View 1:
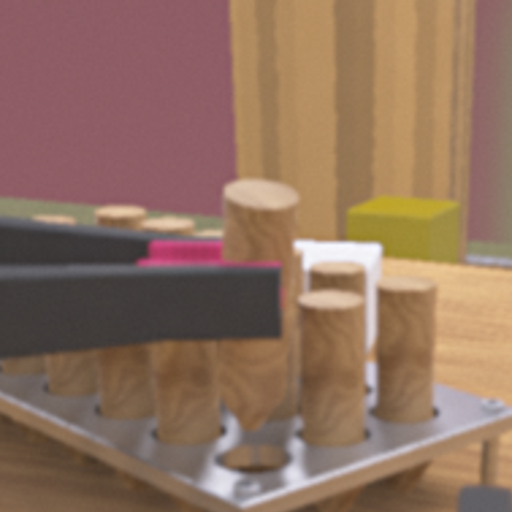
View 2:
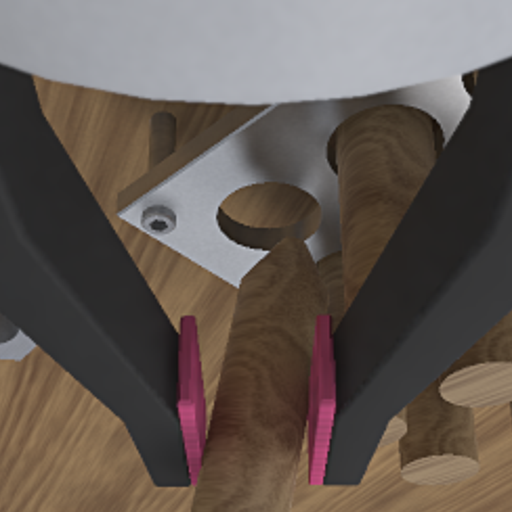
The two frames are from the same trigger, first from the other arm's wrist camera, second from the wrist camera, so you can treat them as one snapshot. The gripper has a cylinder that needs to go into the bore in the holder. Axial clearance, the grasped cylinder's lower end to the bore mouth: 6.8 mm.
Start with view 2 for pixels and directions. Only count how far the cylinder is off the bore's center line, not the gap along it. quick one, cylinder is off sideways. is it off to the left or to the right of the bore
to the right
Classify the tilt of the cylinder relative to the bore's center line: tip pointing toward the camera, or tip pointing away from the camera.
toward
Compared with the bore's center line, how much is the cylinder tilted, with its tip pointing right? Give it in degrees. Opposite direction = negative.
11.1
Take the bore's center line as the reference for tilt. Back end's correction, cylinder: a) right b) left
a
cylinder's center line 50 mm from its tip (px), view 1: (260, 224)
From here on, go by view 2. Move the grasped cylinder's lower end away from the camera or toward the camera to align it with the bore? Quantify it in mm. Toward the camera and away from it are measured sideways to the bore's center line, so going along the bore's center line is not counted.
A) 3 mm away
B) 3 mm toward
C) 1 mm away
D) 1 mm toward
C
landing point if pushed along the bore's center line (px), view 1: (250, 452)
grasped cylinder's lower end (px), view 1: (249, 426)
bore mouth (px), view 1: (253, 459)
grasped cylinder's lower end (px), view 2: (293, 244)
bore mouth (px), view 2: (269, 218)
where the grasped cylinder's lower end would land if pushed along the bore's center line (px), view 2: (293, 213)
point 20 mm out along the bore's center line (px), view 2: (270, 311)
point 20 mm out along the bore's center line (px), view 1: (250, 377)
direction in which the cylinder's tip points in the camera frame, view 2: [0.19, -0.93, 0.30]
